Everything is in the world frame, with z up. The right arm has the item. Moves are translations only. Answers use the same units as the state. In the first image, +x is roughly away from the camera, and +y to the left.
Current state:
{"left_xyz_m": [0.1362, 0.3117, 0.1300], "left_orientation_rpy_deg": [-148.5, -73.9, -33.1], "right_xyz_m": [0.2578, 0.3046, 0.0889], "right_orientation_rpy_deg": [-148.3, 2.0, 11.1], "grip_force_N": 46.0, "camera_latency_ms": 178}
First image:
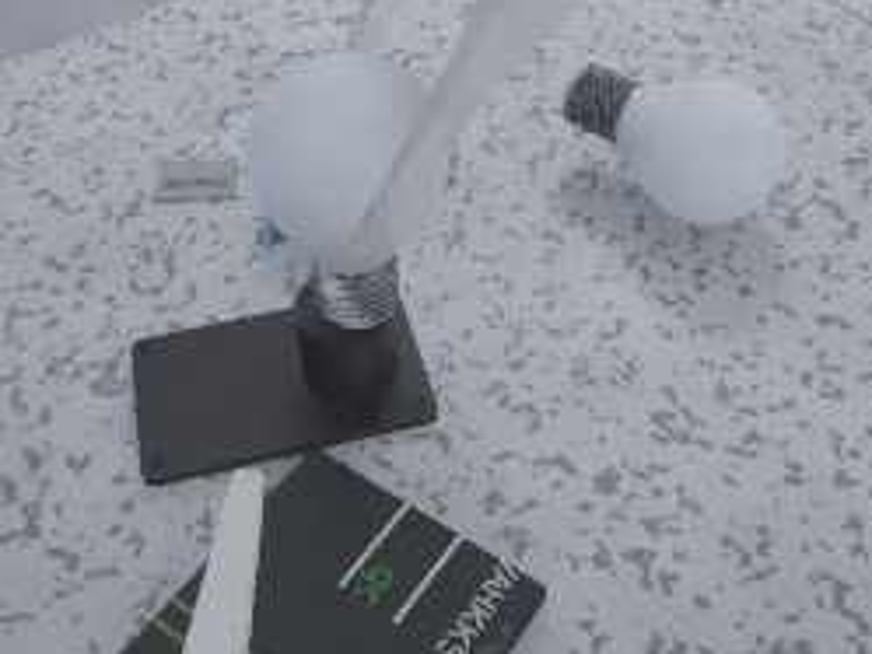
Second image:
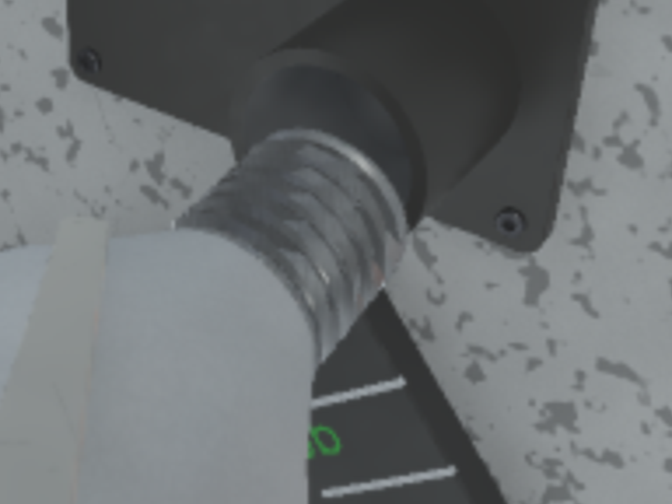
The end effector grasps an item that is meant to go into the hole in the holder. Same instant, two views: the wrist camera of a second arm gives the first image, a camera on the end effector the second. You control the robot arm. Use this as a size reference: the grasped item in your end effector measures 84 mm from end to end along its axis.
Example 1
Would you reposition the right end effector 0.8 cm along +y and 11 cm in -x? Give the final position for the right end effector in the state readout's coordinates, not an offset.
[0.1478, 0.3126, 0.0889]
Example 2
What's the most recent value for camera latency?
178 ms
